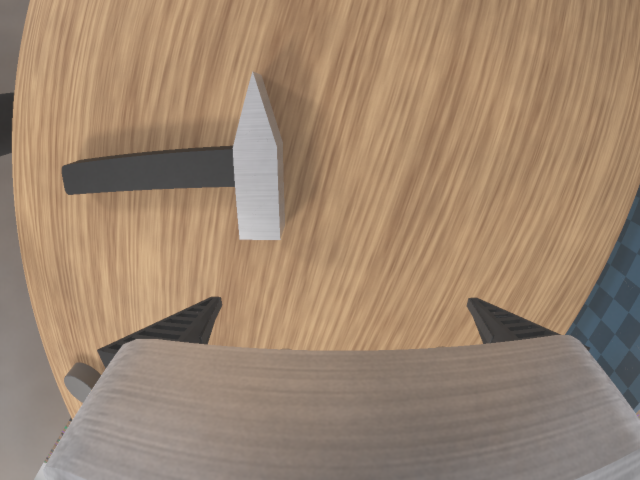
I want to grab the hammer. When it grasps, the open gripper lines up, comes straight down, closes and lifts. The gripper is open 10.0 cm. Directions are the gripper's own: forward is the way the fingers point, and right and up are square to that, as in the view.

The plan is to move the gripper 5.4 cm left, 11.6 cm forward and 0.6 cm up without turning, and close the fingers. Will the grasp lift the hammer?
Yes.

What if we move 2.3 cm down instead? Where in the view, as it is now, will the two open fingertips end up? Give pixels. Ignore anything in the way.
[230, 344] and [455, 344]

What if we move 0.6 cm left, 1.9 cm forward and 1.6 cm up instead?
[215, 245] and [446, 248]
